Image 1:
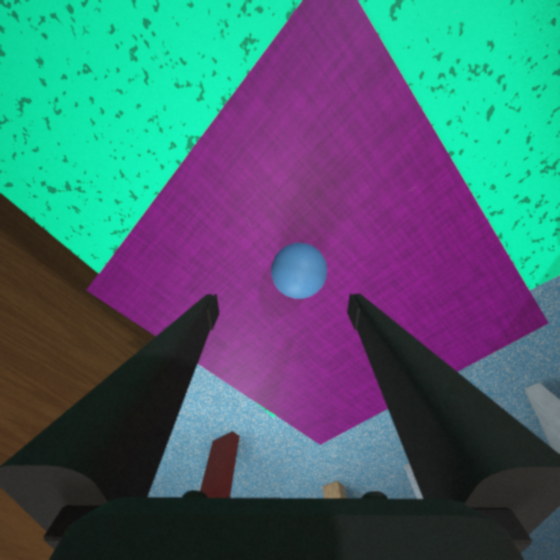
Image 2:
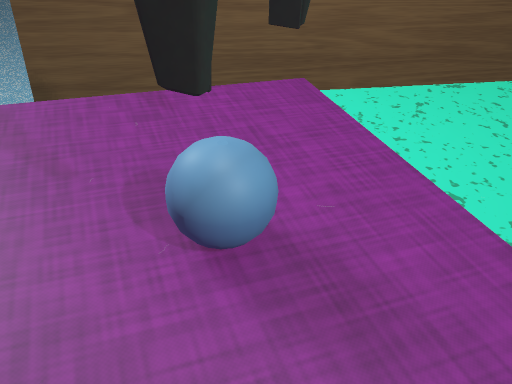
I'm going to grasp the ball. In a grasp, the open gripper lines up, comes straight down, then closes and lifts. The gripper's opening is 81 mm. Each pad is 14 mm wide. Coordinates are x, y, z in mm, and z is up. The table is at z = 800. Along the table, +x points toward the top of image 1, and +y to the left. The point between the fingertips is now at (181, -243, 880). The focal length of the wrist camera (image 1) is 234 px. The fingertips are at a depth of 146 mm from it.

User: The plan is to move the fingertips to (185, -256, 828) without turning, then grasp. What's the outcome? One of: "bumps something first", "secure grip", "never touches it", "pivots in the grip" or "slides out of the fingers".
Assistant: secure grip

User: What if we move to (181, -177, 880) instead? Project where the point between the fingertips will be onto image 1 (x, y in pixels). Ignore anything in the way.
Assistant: (178, 303)

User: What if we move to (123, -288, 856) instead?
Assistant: (337, 349)

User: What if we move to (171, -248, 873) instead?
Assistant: (289, 312)

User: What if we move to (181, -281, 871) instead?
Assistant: (340, 296)
